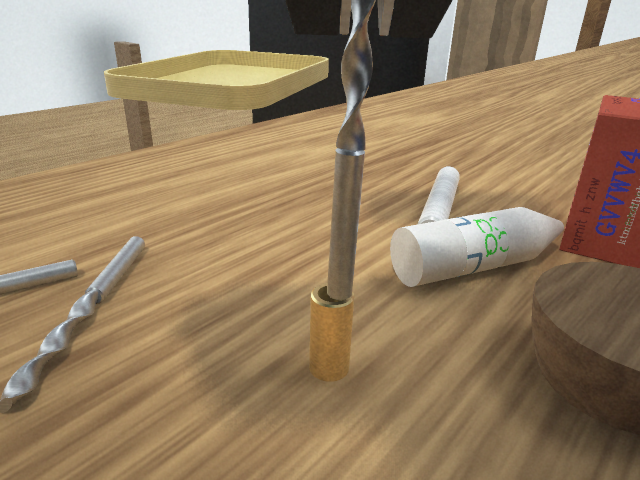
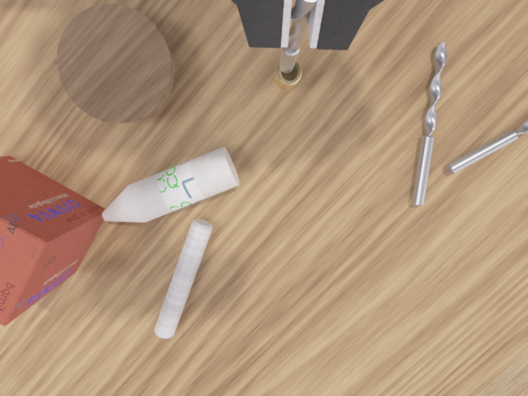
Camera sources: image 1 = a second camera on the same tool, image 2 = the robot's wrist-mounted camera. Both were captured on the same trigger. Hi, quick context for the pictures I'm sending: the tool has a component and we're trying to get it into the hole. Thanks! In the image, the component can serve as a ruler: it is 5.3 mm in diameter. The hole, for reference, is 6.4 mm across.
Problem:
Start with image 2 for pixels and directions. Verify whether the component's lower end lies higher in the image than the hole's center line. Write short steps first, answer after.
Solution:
Lower end at (286, 66), hole at (289, 72)
Gap along the axis ≈ 1.1 mm
Pushed straight in, it lands at (286, 66)
Its miss has a component of 5.5 px up in the image
Scale that way ≈ 2.77 px/mm
Offset = 5.5 / 2.77 = 2.0 mm
Answer: yes
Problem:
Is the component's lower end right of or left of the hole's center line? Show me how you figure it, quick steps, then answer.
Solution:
Lower end at (286, 66), hole at (289, 72)
Gap along the axis ≈ 1.1 mm
Pushed straight in, it lands at (286, 66)
Its miss has a component of 3.3 px left
Scale that way ≈ 2.64 px/mm
Offset = 3.3 / 2.64 = 1.2 mm
Answer: left
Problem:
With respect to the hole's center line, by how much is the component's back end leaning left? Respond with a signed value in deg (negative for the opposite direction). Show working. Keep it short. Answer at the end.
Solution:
Lower end at (286, 66)
50 mm back along its center line: (295, 26)
If it were straight, that would be at (299, 28)
The difference has a component of 3.7 px left
At about 4.28 px/mm, that's 3.7 / 4.28 = 0.9 mm
Its back end leans asin(0.9 / 50) = 1° that way, so its lower end points right
Answer: 1
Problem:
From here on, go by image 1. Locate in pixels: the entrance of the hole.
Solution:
(332, 293)
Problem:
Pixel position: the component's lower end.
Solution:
(339, 294)
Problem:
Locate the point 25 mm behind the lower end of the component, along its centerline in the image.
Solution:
(347, 182)
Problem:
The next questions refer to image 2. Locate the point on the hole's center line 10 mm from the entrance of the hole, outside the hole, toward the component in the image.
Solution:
(291, 67)
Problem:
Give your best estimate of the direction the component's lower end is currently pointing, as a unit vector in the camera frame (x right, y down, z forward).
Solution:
[0.01, -0.18, 0.98]
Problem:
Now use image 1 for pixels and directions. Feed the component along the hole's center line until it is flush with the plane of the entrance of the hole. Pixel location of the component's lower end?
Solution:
(339, 298)
